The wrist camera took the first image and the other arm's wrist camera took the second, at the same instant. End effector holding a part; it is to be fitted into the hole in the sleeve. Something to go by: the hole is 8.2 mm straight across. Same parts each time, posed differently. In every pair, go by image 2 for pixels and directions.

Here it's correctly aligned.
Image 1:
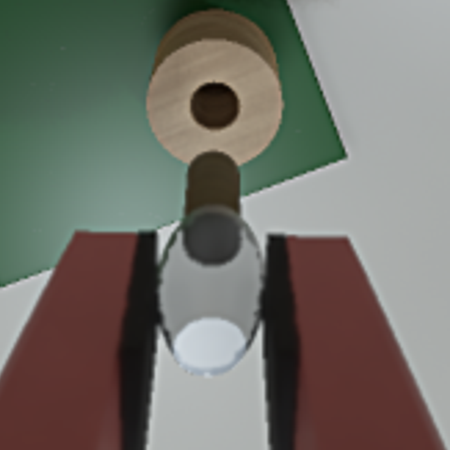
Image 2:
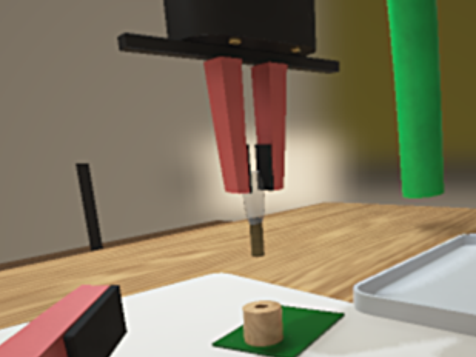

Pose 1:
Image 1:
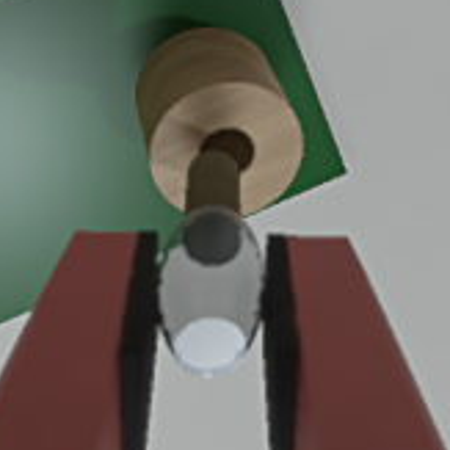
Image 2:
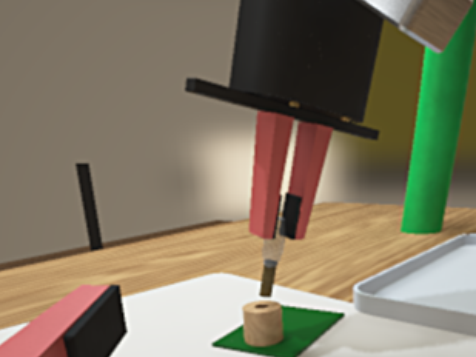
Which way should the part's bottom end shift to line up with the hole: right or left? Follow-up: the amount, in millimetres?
left, 2 mm

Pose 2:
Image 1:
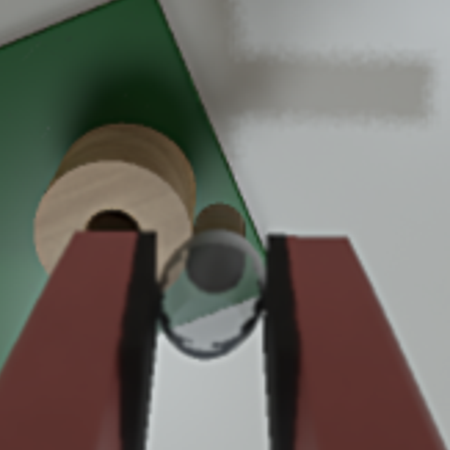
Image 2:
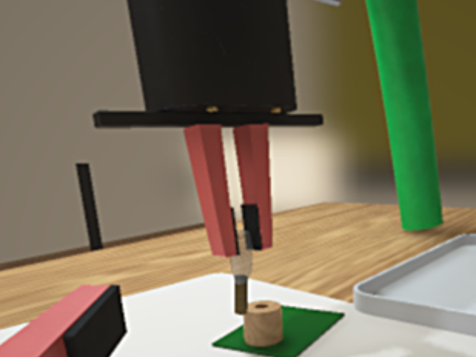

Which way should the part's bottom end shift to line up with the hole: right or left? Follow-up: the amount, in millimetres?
right, 12 mm

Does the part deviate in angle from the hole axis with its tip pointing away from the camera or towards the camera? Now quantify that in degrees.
away, 6°

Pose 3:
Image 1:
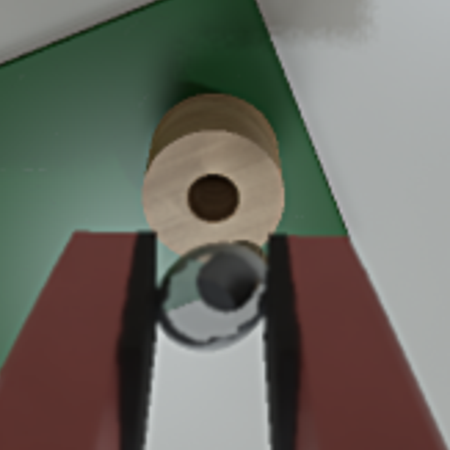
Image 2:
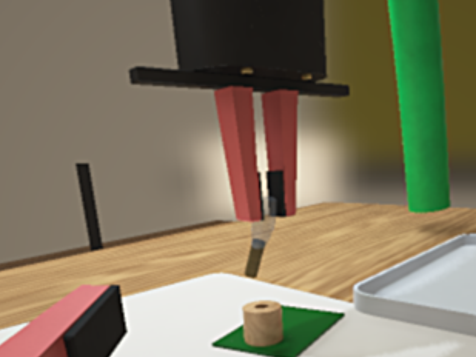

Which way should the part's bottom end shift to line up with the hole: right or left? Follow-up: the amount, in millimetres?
right, 5 mm

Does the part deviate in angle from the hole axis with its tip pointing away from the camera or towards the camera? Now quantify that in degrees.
away, 13°

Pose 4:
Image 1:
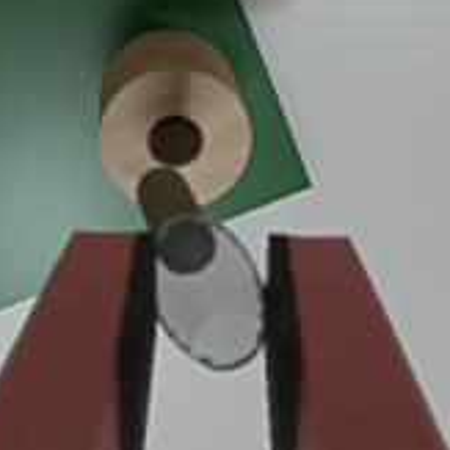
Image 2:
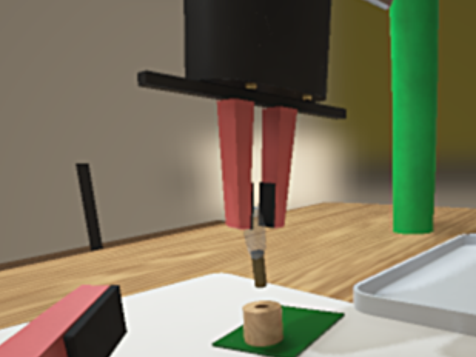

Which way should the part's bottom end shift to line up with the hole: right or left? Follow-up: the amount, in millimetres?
0 mm

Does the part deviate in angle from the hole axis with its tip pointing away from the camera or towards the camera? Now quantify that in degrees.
away, 7°
